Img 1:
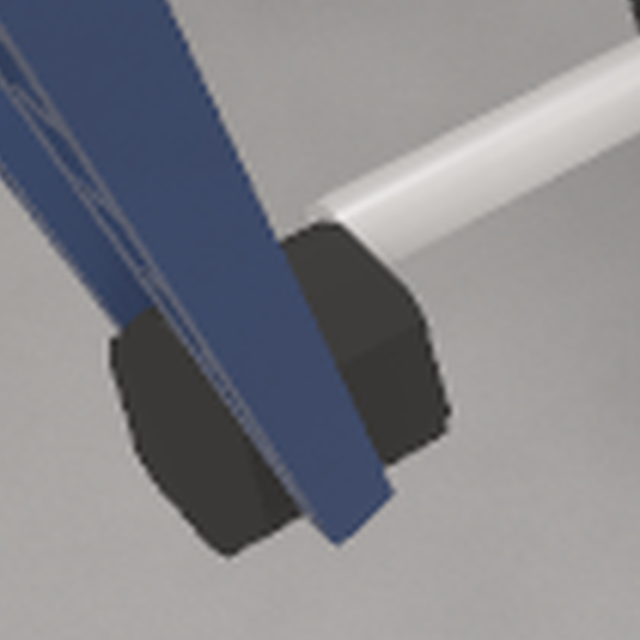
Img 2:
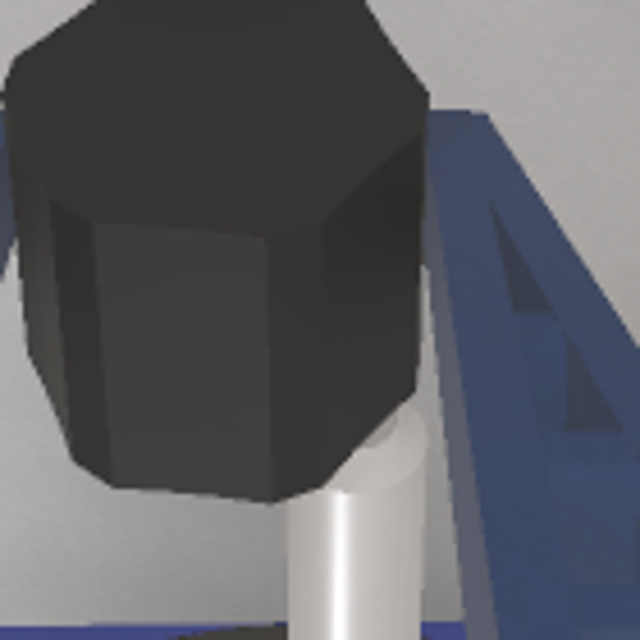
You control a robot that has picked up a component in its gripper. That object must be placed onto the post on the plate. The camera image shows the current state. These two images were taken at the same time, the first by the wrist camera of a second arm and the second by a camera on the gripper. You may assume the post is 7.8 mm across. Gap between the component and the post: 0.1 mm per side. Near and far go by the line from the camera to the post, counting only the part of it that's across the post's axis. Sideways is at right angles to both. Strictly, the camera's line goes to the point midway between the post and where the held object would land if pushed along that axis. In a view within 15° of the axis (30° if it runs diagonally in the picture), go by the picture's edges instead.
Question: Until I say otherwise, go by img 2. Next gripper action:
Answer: Shift the component 7.2 mm right and 4.4 mm closer to the camera. Then push it straight on.
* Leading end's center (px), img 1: [368, 336]
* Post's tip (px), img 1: [315, 252]
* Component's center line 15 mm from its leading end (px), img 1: [226, 413]
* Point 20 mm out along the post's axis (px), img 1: [124, 351]
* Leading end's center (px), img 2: [224, 356]
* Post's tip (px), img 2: [356, 416]
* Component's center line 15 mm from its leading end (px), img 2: [216, 154]
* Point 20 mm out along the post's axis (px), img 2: [359, 138]
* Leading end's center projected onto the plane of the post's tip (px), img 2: [224, 358]
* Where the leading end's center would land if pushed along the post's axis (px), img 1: [369, 335]
